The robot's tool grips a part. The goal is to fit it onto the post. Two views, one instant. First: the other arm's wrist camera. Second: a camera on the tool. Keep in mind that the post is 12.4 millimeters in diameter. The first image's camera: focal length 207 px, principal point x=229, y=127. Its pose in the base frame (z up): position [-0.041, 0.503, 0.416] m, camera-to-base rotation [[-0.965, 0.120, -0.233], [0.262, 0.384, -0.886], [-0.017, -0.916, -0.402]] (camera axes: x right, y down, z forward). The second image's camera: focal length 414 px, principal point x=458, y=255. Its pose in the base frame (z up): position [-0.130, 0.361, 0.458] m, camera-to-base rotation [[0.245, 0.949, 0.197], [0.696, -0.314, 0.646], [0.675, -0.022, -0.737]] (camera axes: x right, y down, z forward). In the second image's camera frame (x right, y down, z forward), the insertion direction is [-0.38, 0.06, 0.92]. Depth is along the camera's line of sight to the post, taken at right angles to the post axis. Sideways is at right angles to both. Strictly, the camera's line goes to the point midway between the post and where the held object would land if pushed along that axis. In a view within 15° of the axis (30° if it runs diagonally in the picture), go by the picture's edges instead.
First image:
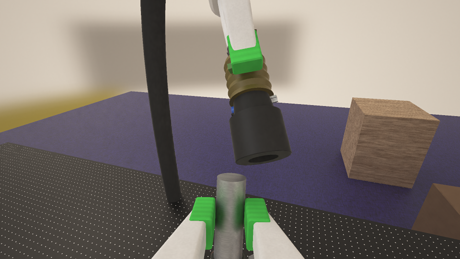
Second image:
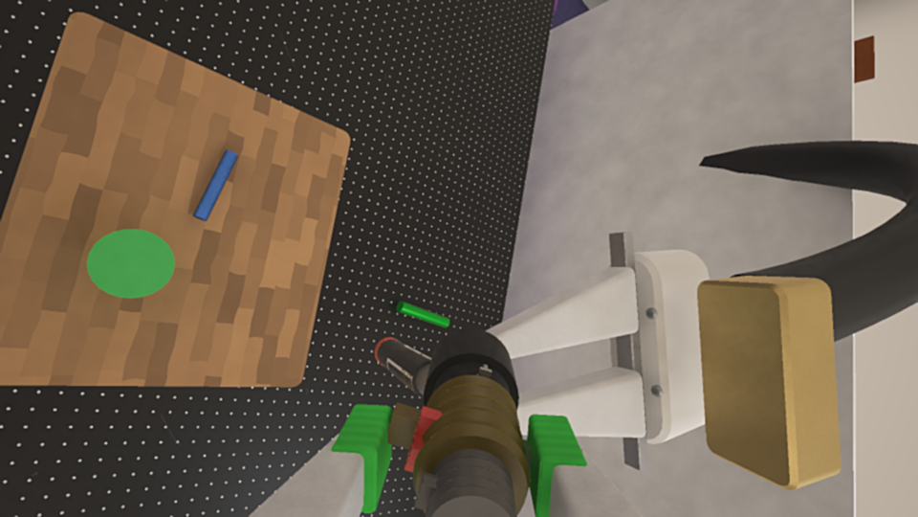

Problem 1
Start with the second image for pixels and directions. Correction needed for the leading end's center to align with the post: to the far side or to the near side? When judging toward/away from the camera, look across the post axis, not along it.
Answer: Far side
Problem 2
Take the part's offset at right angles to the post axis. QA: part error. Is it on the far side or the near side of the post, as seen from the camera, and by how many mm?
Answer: Near side, 8 mm
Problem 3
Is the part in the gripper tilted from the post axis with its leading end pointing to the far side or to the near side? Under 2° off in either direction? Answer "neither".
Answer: Far side
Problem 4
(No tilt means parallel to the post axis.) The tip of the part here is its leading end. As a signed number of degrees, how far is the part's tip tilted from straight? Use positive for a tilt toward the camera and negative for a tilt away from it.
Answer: -14.3°
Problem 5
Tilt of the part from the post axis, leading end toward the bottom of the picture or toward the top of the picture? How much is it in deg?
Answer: Up, 23.0°
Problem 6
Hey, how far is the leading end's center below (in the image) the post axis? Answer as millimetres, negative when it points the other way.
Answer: -10
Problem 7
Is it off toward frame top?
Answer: Yes
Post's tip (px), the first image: x=231, y=177
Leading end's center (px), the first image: x=263, y=158
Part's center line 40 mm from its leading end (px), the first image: x=247, y=79
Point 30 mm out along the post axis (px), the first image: x=235, y=106
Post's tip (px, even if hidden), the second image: x=466, y=403
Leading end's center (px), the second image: x=471, y=367
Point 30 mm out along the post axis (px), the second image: x=513, y=435
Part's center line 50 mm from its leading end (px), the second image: x=471, y=483
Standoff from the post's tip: 8 mm
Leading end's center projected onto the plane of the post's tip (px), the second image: x=460, y=362
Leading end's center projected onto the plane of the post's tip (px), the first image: x=262, y=178
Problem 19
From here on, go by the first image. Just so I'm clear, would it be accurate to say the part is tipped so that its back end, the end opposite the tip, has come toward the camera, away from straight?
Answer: No
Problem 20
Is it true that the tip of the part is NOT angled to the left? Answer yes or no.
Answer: yes
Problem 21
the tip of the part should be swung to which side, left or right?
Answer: left
